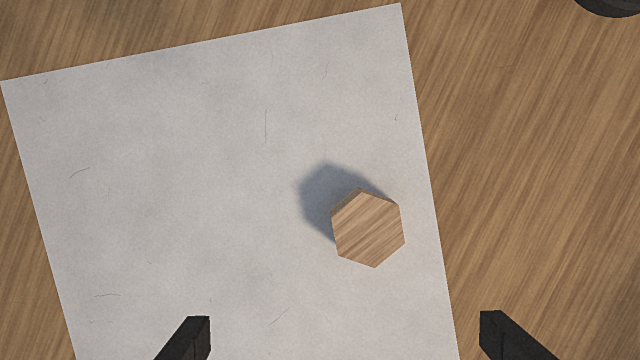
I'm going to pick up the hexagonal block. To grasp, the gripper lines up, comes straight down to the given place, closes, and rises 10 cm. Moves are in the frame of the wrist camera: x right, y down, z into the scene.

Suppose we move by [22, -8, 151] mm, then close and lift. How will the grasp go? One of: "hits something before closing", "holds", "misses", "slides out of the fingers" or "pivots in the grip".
holds

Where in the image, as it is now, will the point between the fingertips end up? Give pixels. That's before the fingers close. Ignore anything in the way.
[364, 238]

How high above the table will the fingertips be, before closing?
13 mm
